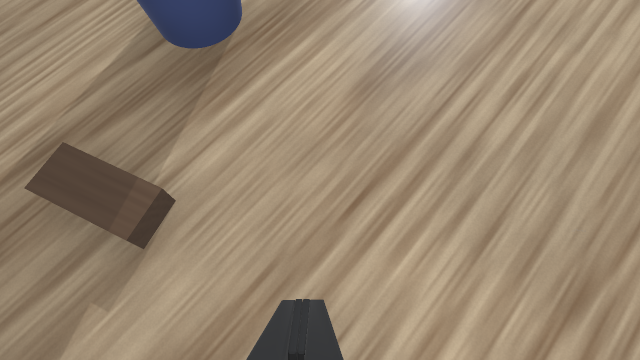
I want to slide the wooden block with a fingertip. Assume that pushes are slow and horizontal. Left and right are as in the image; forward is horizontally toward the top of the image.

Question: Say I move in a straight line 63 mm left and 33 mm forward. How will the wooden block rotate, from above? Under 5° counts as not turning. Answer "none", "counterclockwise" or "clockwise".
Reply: none

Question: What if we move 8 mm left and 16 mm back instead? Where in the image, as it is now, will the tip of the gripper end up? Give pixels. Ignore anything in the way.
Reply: [276, 357]
